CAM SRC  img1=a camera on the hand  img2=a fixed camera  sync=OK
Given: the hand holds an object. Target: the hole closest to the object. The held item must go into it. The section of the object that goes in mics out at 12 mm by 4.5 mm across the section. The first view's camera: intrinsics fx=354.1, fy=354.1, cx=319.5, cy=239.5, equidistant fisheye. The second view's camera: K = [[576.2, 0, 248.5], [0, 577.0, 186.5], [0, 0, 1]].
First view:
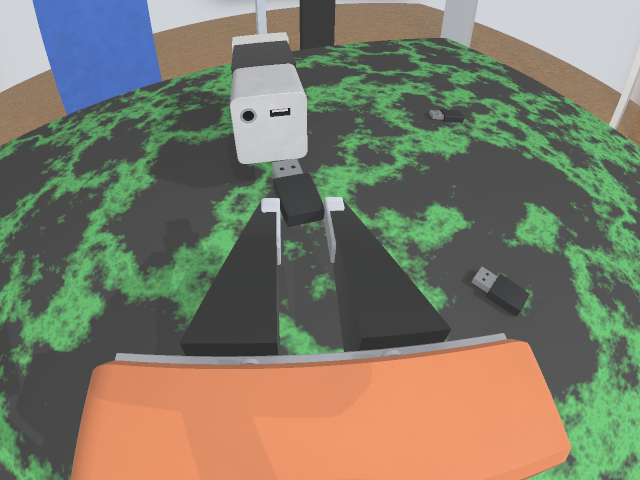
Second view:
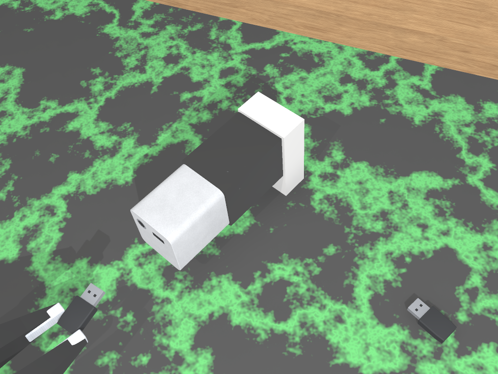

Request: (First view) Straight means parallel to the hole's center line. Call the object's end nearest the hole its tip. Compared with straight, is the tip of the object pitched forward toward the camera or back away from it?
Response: The tip is pitched forward toward the camera.

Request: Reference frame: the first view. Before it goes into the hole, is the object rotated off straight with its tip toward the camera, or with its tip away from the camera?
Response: It's rotated with its tip toward the camera.

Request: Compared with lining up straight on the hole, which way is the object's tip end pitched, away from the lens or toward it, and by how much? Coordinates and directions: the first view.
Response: Toward the lens, 9°

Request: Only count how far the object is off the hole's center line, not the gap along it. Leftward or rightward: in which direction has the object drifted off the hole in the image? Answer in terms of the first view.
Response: Leftward

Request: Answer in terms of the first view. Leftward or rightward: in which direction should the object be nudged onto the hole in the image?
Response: Rightward

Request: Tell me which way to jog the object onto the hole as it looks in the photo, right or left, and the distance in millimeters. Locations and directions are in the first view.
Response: Right, 3.0 millimeters

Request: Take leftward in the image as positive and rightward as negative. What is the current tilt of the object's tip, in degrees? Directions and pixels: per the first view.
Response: 8°

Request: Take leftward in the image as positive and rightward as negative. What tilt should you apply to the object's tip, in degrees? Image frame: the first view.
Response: -8°

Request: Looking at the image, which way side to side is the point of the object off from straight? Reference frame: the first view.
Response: Left
